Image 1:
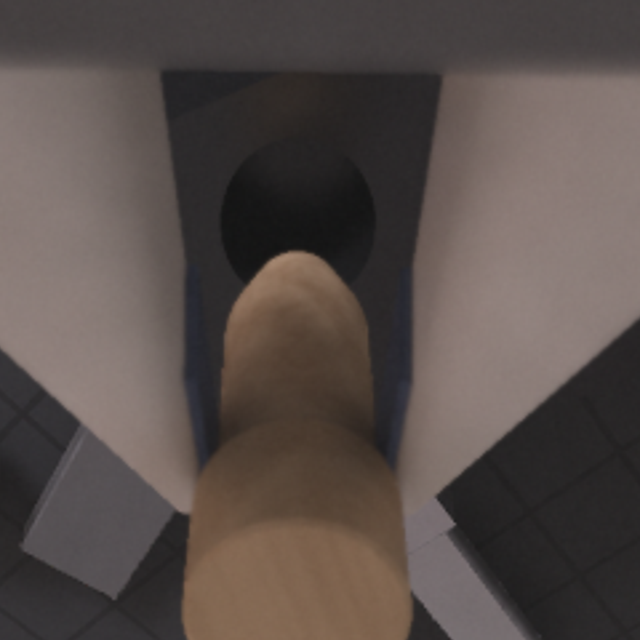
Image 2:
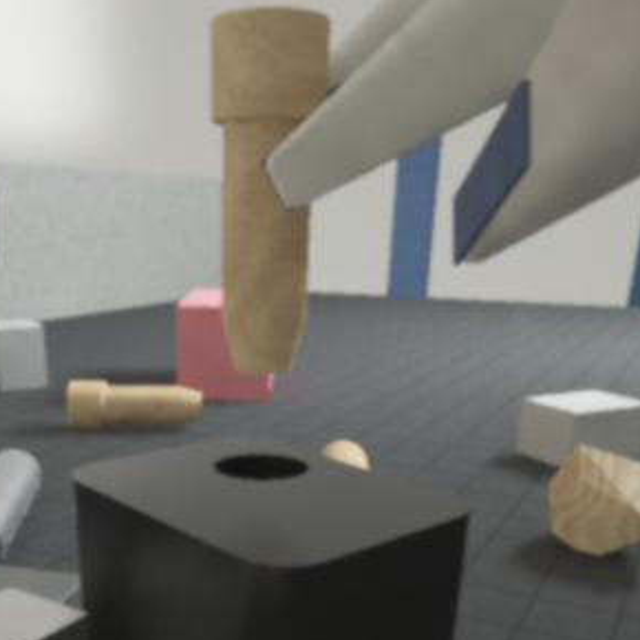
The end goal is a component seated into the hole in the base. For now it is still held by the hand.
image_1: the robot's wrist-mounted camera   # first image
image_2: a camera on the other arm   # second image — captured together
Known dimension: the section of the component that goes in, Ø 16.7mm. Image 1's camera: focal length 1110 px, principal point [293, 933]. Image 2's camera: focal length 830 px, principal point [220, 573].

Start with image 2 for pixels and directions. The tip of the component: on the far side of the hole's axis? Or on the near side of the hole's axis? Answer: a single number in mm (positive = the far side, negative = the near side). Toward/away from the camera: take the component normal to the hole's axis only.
0.0
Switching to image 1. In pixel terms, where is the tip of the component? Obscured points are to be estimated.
[296, 301]
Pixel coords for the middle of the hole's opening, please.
[297, 227]
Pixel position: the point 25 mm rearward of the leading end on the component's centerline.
[297, 412]
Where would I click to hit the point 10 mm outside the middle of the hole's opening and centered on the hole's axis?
[297, 262]
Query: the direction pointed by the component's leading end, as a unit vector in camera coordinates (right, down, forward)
[0.00, -0.82, 0.58]
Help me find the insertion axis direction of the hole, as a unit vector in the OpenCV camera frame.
[0.01, -0.82, 0.58]
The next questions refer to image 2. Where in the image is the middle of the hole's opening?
[260, 466]
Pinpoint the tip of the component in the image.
[262, 369]
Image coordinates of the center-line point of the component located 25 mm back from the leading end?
[265, 236]
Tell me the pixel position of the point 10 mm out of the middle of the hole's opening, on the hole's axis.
[261, 419]
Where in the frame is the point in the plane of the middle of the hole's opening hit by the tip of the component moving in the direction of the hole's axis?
[260, 466]
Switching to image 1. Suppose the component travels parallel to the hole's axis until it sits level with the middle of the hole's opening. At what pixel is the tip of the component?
[297, 227]
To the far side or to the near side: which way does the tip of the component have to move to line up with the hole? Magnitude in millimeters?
0.0 mm
